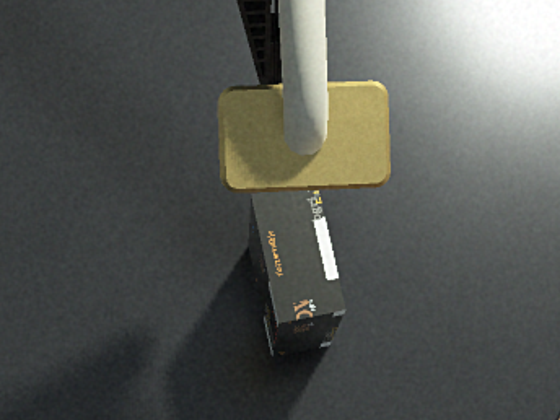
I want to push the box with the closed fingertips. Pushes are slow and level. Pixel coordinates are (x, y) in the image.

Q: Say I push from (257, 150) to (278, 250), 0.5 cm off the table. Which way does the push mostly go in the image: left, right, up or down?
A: down

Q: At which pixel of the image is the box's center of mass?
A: (292, 274)

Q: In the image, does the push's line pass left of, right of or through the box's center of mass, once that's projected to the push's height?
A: Through it

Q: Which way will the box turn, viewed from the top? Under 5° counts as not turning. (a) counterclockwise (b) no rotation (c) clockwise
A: b
